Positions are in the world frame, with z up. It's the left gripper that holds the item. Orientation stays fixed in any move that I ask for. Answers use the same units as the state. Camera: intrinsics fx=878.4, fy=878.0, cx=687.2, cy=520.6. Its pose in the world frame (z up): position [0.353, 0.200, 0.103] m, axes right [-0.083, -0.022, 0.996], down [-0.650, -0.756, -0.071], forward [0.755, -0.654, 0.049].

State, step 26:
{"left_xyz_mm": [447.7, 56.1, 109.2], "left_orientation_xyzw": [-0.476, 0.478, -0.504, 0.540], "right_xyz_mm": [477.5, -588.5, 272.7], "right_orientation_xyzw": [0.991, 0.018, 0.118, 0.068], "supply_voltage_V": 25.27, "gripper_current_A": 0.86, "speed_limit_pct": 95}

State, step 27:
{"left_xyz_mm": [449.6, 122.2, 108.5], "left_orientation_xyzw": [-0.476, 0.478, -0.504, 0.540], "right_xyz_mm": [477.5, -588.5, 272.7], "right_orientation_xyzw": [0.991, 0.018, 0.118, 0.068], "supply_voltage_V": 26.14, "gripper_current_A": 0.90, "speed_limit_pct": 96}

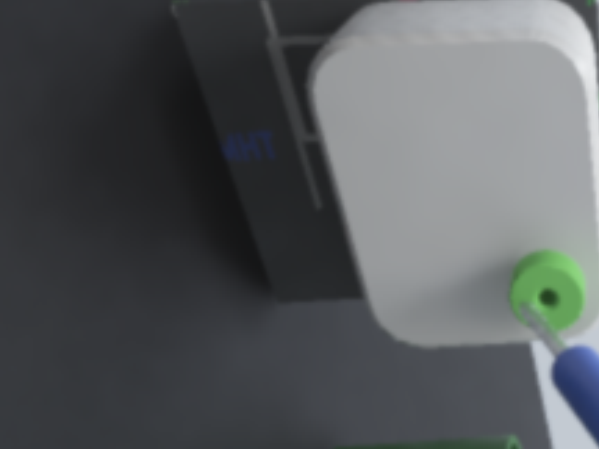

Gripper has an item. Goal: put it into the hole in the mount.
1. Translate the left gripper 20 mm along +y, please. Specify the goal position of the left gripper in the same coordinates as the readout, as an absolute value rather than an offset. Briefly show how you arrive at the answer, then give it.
Now at [449.6, 122.2, 108.5]
Move by [0.0, 20.0, 0.0]
x: 449.6 + 0.0 = 449.6
y: 122.2 + 20.0 = 142.2
z: 108.5 + 0.0 = 108.5
So: [449.6, 142.2, 108.5]
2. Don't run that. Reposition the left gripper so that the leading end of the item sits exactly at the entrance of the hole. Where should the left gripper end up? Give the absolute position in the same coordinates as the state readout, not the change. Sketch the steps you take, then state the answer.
Now at [449.6, 122.2, 108.5]
Move by [0.2, 0.0, 5.7]
x: 449.6 + 0.2 = 449.8
y: 122.2 + 0.0 = 122.2
z: 108.5 + 5.7 = 114.2
So: [449.8, 122.2, 114.2]
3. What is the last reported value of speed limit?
96%
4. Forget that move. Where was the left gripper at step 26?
[447.7, 56.1, 109.2]
